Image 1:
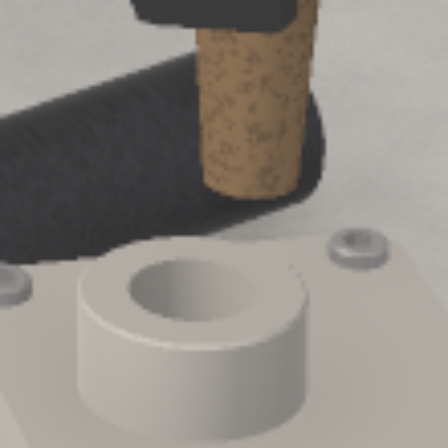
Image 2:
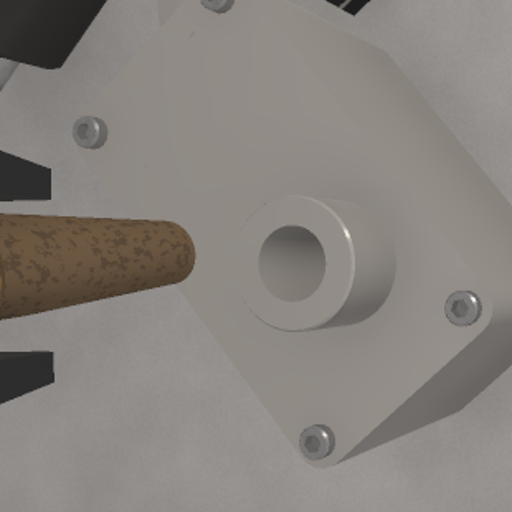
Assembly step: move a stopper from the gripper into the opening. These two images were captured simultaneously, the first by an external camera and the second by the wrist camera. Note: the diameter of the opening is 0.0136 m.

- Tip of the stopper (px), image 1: (250, 180)
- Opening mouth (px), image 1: (192, 289)
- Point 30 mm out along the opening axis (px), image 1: (195, 38)
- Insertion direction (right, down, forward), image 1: [0.05, 0.93, 0.35]
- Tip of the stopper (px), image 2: (167, 252)
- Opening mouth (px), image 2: (291, 263)
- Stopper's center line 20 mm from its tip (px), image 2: (7, 265)
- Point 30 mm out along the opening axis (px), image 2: (104, 263)
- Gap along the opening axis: 15.8 mm
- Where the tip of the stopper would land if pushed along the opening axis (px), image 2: (256, 254)
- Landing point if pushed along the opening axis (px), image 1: (248, 312)
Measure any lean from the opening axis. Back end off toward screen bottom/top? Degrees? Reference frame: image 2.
Toward screen bottom, 6°
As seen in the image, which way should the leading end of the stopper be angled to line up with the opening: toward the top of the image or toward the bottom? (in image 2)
bottom
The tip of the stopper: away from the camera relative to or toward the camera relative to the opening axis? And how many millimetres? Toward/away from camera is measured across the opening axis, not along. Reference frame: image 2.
Away, 7.2 mm
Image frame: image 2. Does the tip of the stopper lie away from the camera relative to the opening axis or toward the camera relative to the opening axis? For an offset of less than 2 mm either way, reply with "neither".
Away
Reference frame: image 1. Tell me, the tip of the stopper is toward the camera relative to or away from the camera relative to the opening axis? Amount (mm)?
Toward, 4.5 mm
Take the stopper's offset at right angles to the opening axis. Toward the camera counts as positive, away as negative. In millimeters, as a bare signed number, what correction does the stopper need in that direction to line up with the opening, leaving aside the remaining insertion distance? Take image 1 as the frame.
-4.5
